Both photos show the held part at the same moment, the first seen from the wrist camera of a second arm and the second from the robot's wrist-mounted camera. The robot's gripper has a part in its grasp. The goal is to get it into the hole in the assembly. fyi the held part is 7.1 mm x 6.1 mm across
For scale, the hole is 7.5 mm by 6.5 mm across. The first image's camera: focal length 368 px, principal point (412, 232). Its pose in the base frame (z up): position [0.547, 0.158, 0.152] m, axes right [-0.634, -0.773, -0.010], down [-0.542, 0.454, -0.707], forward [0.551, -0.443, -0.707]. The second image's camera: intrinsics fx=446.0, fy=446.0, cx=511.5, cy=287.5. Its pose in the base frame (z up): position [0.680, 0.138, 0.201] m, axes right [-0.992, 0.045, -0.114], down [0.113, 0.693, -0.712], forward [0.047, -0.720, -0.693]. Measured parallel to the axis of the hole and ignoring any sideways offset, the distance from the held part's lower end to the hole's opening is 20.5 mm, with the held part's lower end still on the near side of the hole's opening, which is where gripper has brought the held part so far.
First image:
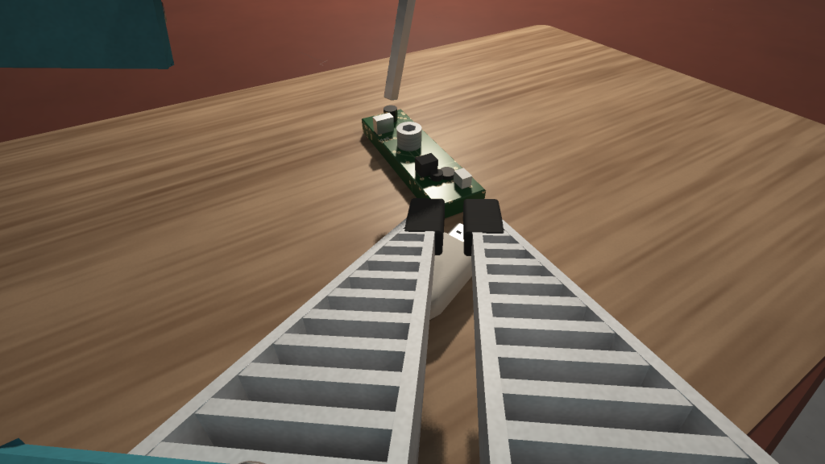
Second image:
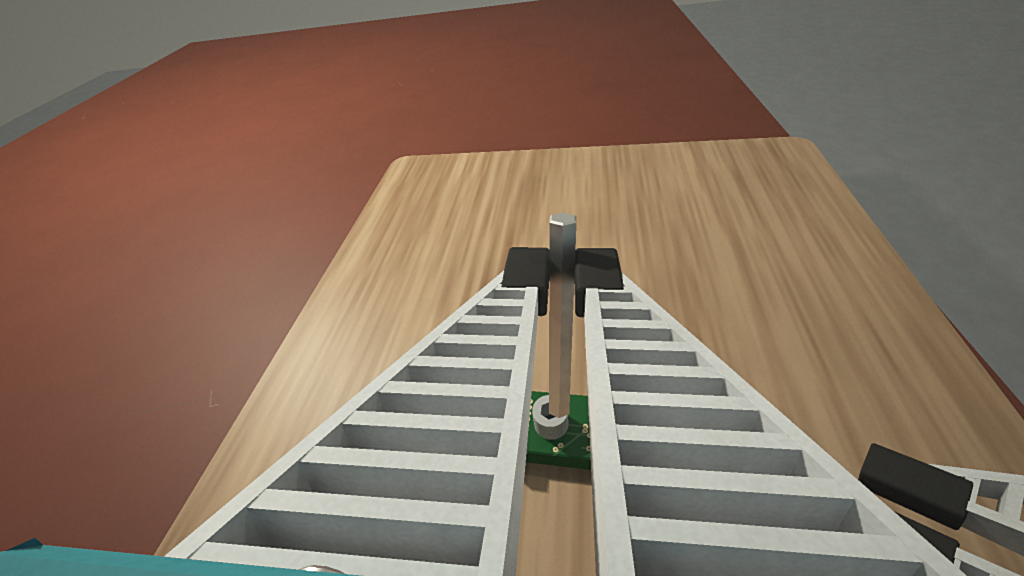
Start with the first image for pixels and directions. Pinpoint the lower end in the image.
(390, 97)
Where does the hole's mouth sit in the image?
(409, 127)
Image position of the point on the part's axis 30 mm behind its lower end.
(403, 23)
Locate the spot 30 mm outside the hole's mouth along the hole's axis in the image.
(408, 67)
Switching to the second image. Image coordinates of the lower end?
(559, 410)
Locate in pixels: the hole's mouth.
(549, 410)
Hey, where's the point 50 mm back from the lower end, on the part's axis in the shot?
(562, 268)
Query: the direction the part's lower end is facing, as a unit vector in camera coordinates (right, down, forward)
[0.04, 0.85, 0.53]
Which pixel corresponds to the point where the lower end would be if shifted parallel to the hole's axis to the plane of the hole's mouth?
(561, 441)
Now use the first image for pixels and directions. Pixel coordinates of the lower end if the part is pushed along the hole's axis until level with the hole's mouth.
(392, 138)
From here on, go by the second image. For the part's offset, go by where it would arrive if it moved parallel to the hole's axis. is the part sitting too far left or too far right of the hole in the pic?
too far right
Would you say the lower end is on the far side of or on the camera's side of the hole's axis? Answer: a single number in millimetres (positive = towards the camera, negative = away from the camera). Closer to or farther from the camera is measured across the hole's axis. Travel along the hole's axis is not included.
+12.2
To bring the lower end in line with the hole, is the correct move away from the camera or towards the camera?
Away
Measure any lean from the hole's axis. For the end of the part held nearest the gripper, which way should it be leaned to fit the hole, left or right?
left
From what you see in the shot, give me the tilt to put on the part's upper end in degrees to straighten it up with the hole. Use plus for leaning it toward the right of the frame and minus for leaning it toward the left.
-4°
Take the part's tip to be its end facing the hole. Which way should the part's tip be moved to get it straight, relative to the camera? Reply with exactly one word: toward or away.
away
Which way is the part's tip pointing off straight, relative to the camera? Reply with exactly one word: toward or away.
toward
